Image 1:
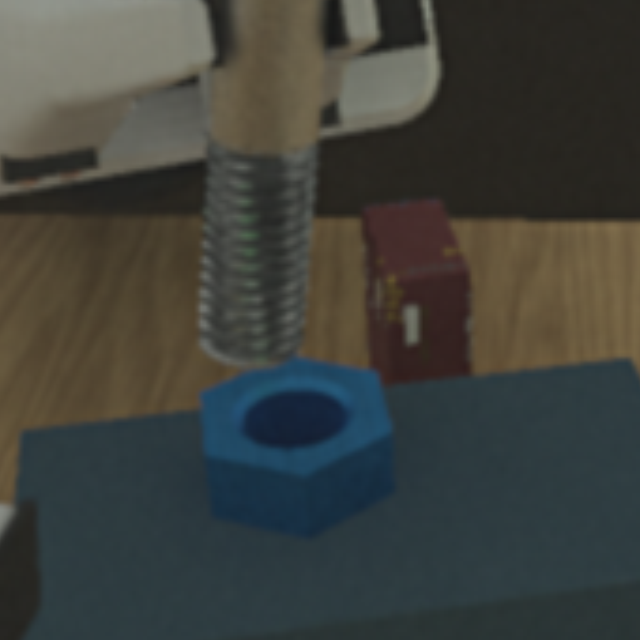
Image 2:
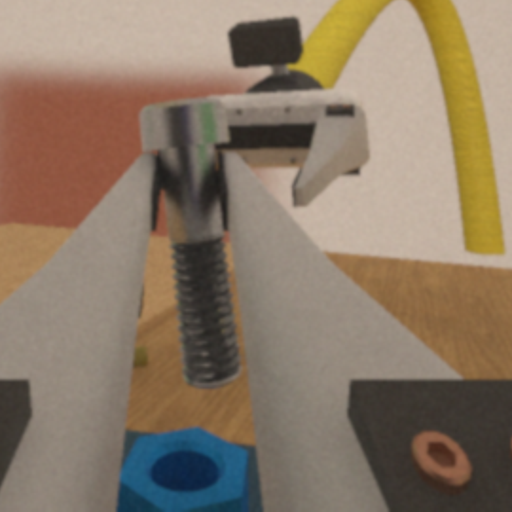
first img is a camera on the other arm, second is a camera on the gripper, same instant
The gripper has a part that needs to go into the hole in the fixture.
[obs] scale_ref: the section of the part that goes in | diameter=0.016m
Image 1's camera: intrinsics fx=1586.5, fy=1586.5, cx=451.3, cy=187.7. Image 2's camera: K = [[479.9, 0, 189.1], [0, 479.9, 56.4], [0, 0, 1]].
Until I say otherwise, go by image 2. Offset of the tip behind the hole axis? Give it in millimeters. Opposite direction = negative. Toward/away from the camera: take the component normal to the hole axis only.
+5
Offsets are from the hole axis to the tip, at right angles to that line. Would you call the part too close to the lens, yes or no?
No
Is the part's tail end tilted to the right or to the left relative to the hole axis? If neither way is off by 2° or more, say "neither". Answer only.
left
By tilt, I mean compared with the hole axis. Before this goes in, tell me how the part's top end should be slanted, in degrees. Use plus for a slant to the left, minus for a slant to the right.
-7.2°
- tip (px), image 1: (251, 343)
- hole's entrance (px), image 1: (294, 411)
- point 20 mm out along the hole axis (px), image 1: (285, 304)
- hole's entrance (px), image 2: (185, 464)
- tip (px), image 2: (212, 375)
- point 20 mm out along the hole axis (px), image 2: (185, 373)
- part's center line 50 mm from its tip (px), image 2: (189, 178)
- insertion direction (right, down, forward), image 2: [-0.01, 0.98, -0.19]
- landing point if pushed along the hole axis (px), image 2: (212, 452)
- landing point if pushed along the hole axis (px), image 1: (259, 438)
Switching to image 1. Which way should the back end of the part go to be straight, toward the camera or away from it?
Toward the camera, by 1.5°.
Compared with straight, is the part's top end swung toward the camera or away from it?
The top end is swung away from the camera.
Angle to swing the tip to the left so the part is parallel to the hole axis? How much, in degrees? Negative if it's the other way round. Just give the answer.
-7.1
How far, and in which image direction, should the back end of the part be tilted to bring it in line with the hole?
7.1° to the left
